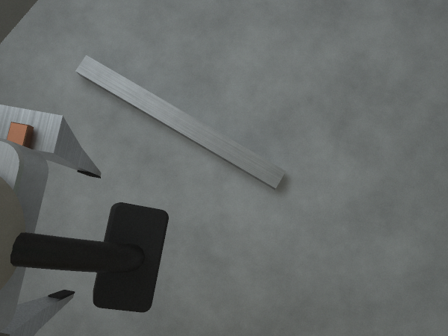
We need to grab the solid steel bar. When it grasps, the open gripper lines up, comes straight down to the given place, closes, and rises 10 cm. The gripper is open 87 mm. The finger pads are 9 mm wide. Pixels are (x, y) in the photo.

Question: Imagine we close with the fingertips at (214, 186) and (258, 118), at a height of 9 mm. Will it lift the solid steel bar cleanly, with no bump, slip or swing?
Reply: No.
